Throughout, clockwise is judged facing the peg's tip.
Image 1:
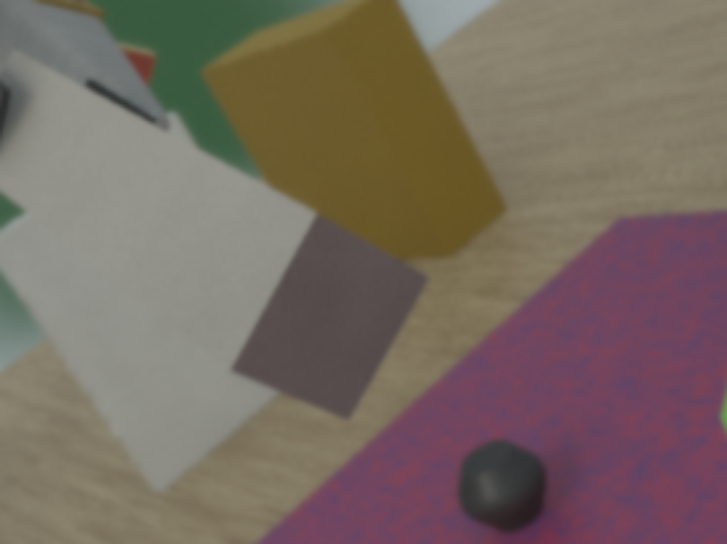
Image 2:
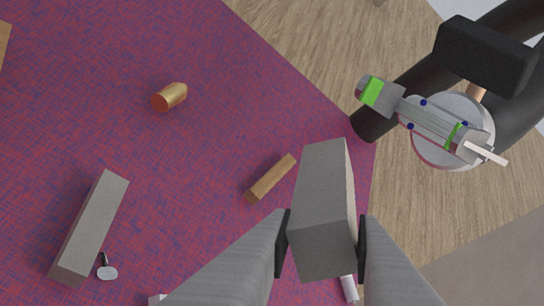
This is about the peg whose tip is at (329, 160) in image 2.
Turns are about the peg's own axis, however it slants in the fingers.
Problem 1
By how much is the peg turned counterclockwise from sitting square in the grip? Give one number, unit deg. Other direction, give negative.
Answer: -16

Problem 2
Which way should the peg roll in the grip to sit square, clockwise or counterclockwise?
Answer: counterclockwise
